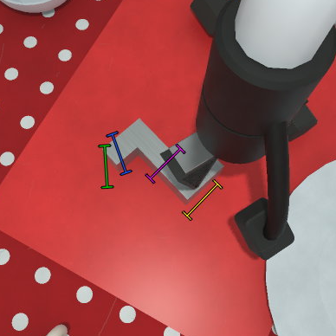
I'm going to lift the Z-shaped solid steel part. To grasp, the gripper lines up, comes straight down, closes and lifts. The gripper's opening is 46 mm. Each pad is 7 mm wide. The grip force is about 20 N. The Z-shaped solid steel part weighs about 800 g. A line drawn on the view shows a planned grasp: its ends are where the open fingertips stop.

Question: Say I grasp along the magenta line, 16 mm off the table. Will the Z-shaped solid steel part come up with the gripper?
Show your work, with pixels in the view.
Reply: Open fingertips: (150, 178) and (180, 148)
Way in: clear.
The fingers overlap it by 12 mm from their tips.
Width at the pads: 23 mm
Once gripped, the pads press on it head-on.
Weight: about 800 g
Center of mass: (162, 161), 4 mm horizontally from the middle of where it's gripped
The pads can hold that.
Answer: Yes
